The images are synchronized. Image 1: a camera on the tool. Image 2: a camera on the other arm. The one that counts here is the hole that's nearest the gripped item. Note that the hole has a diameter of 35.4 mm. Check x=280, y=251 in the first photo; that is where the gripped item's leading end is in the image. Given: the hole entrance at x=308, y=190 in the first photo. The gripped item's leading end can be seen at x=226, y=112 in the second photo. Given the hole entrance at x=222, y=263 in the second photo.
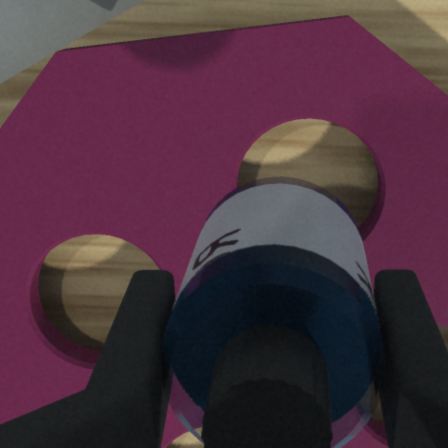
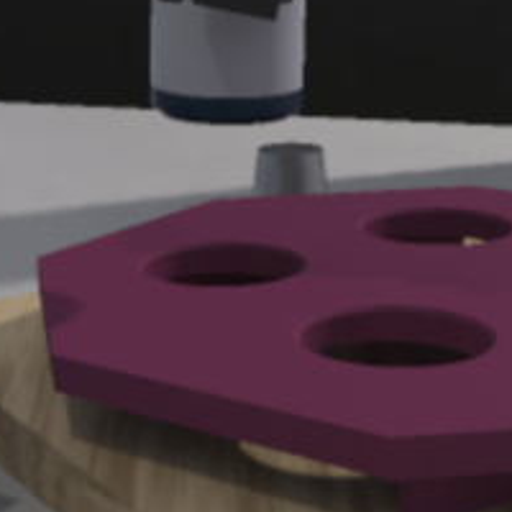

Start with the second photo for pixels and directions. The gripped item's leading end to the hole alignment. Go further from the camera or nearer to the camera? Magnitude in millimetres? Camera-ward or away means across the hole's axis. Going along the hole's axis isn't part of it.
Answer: further, 6.3 mm

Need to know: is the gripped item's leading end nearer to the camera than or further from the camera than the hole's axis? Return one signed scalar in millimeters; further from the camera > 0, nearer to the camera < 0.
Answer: -6.3

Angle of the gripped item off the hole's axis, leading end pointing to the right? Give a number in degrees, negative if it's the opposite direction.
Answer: -2
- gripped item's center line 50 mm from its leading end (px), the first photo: x=267, y=420
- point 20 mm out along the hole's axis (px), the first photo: x=311, y=219
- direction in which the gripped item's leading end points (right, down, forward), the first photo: [0.04, -0.22, 0.98]
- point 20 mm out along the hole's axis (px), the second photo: x=221, y=175
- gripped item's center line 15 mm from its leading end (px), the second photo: x=227, y=42
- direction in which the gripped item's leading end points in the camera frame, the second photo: [0.00, 0.97, 0.23]
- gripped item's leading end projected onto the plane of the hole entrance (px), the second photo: x=228, y=271
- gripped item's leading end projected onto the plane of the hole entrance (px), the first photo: x=282, y=194

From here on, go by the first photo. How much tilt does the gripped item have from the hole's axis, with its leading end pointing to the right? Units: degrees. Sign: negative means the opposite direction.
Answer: 1

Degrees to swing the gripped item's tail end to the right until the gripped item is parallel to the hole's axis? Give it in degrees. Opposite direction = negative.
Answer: 1

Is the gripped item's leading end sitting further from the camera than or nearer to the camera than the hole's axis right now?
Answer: further

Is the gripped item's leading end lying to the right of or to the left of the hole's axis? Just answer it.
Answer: left

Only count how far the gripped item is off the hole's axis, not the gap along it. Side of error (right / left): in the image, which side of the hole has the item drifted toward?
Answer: Left
